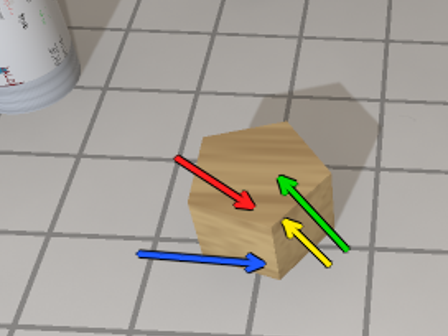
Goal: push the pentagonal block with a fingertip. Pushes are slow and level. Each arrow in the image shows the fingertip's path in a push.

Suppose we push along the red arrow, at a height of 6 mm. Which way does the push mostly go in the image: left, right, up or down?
right

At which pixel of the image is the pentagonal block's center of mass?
(261, 199)

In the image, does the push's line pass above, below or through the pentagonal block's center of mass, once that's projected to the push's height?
Through it

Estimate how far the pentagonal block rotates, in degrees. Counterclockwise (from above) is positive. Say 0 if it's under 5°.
0
